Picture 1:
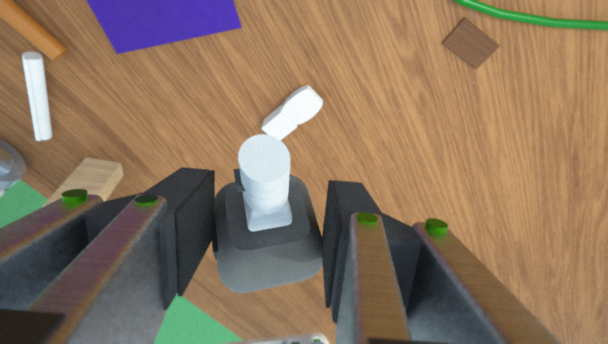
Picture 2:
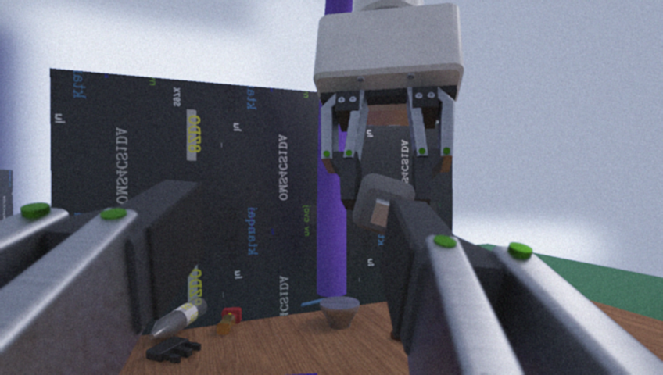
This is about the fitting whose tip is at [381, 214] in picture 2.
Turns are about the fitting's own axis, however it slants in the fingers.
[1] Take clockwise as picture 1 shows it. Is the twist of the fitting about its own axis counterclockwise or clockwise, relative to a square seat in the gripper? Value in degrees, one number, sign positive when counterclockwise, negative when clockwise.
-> 17

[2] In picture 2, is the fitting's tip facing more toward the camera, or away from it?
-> toward
